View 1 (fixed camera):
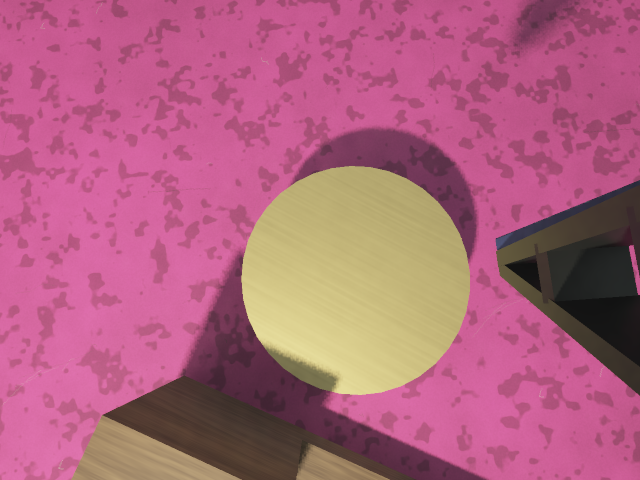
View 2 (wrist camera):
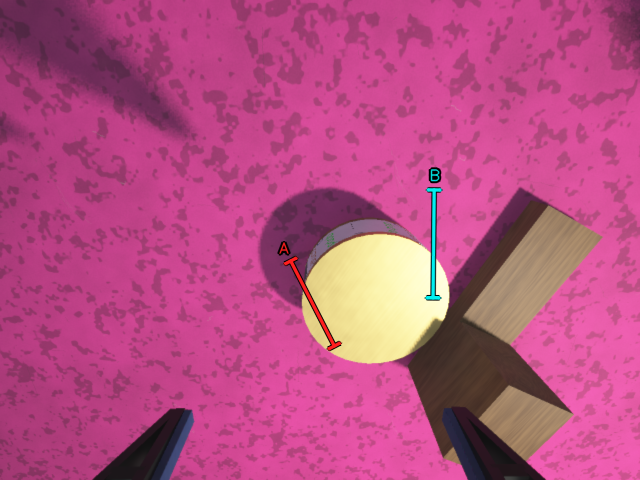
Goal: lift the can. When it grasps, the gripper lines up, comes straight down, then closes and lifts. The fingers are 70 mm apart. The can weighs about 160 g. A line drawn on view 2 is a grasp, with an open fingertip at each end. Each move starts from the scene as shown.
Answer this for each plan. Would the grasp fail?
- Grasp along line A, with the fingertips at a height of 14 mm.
Yes.
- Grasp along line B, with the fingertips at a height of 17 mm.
Yes.
